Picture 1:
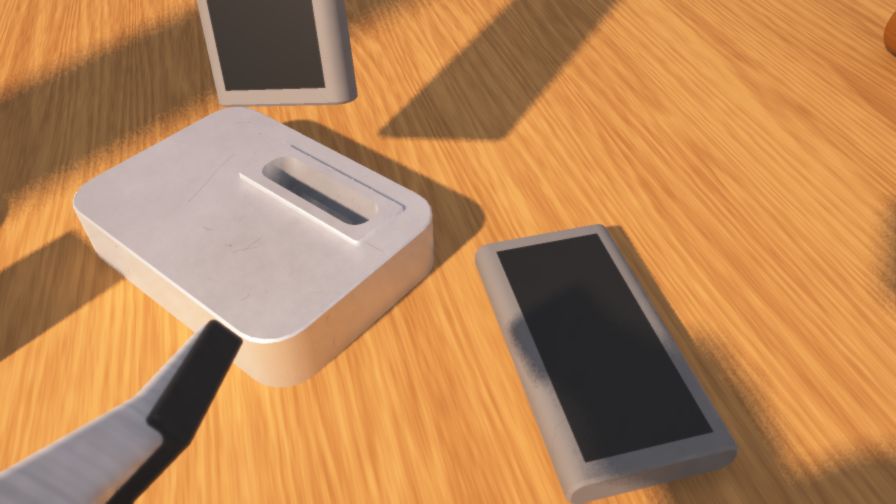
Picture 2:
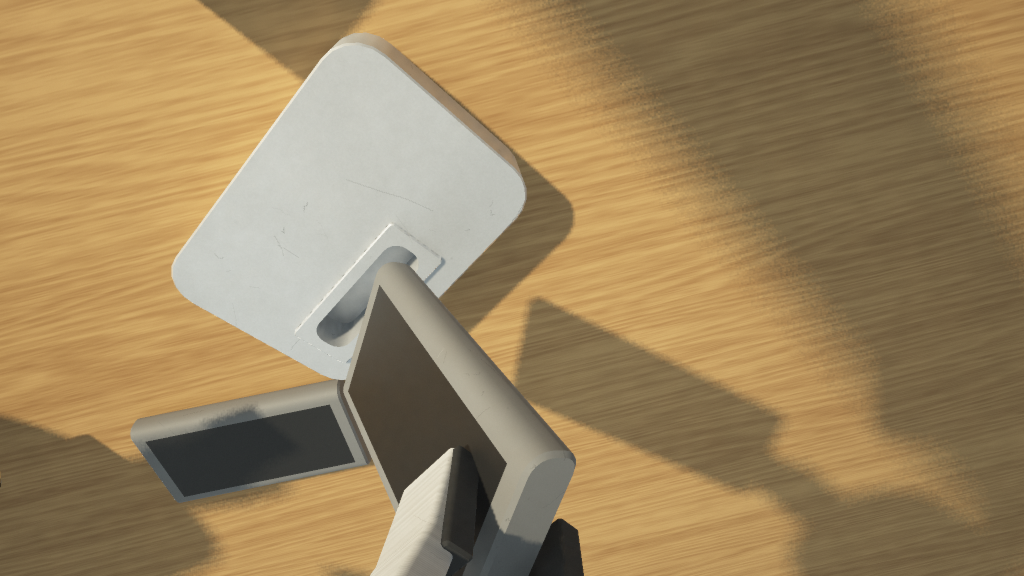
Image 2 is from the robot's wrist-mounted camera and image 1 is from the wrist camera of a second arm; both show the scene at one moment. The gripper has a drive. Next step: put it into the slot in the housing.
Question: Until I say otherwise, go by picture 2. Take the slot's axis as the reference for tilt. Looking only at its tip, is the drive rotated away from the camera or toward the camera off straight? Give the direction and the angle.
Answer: Away from the camera, 9°

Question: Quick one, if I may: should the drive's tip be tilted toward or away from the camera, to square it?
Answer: Toward

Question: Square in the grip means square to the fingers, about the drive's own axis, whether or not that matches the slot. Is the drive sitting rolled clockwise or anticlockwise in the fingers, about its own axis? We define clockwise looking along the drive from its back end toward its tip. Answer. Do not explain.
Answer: Anticlockwise

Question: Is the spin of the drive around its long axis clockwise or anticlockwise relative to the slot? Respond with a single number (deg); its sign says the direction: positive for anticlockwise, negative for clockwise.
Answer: 20

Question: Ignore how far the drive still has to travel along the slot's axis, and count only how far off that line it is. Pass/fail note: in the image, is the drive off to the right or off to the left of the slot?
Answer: Off to the right

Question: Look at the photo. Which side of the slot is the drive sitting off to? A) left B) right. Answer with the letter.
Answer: B

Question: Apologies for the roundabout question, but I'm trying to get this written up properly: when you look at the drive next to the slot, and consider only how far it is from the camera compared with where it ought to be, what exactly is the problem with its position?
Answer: It's too close to the camera
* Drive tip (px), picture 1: (287, 102)
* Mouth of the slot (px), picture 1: (318, 188)
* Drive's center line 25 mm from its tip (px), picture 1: (271, 14)
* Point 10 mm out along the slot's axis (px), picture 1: (313, 163)
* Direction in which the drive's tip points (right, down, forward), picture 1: [0.09, 0.91, 0.39]
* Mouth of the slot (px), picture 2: (366, 298)
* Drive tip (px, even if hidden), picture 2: (377, 332)
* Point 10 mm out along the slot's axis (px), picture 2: (363, 315)
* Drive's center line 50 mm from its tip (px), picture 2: (442, 439)
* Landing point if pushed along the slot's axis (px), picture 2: (384, 283)
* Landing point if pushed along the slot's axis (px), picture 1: (302, 176)

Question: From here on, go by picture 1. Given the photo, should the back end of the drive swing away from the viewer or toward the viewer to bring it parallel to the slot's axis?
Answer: Toward
